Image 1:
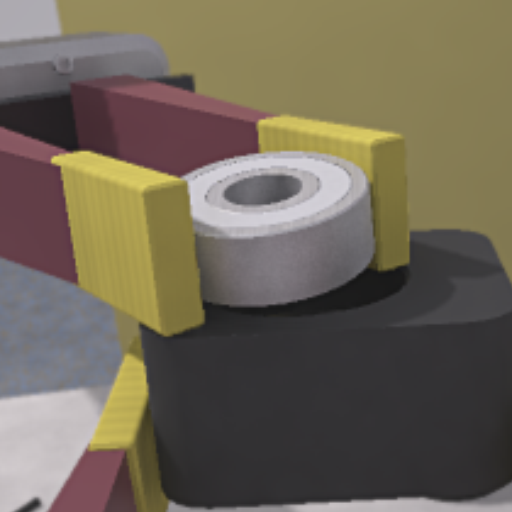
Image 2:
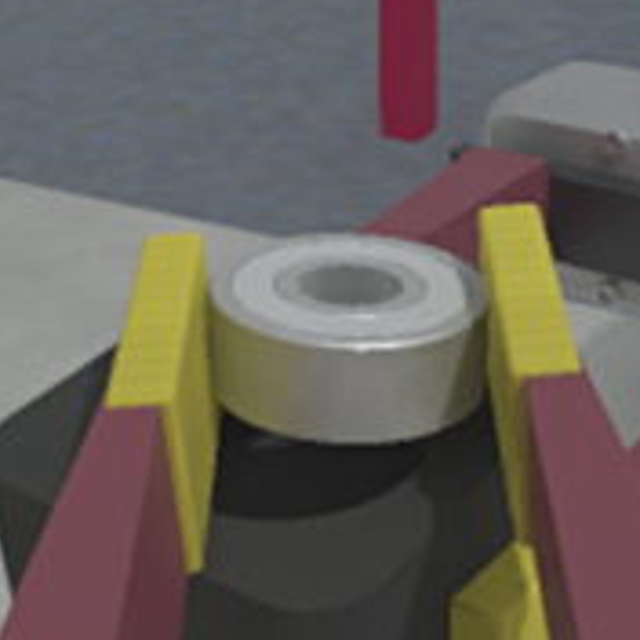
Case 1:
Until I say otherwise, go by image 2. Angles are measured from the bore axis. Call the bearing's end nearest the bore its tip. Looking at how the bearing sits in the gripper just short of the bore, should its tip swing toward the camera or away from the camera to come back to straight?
Its tip should swing 6.2° away from the camera.
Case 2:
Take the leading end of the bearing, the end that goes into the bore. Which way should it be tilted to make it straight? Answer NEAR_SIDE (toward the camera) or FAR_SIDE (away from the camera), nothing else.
FAR_SIDE
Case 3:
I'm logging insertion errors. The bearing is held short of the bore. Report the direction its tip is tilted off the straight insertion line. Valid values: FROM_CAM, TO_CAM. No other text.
TO_CAM
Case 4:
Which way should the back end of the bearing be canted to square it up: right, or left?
It should be canted left.
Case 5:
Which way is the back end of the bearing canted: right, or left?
It's canted right.
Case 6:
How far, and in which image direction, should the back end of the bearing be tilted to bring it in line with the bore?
7.5° to the left
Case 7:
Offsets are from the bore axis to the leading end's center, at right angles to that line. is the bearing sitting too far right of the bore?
yes
